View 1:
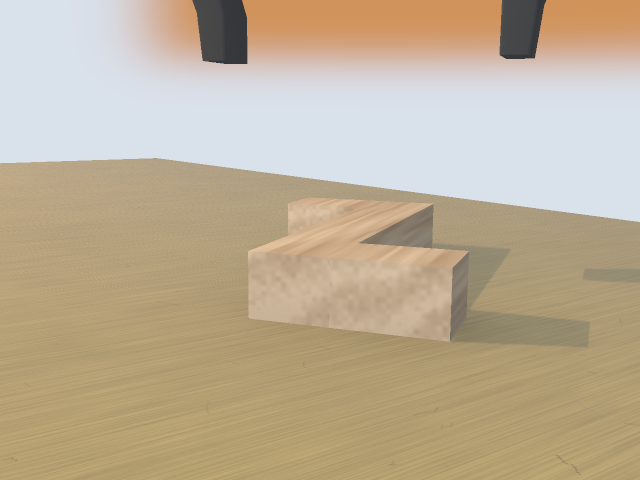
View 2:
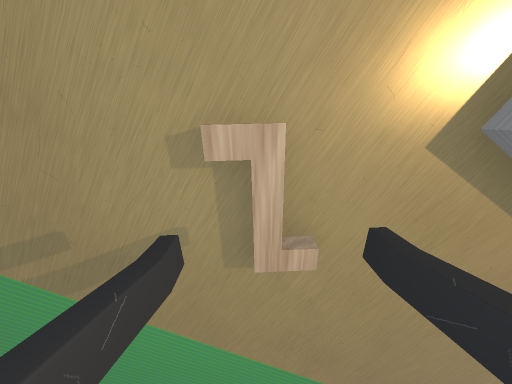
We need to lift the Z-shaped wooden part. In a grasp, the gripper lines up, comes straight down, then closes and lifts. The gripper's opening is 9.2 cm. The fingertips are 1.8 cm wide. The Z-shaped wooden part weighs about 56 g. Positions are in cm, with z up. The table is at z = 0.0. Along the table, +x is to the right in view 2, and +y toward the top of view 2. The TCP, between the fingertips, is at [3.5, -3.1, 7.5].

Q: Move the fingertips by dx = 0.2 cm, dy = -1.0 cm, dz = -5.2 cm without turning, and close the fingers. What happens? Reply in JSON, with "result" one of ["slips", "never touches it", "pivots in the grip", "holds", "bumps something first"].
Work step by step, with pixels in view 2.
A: Open fingertips: [209, 216] and [326, 211]
Their height above the table: 2.3 cm
Way in: clear.
Between the pads: nothing. They close 0.3 cm short of it.
Answer: {"result": "never touches it"}

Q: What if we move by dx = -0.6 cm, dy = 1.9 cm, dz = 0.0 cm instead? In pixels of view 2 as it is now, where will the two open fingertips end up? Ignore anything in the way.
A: [162, 216] and [362, 209]

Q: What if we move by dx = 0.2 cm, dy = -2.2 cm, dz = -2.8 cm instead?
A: [204, 249] and [337, 244]
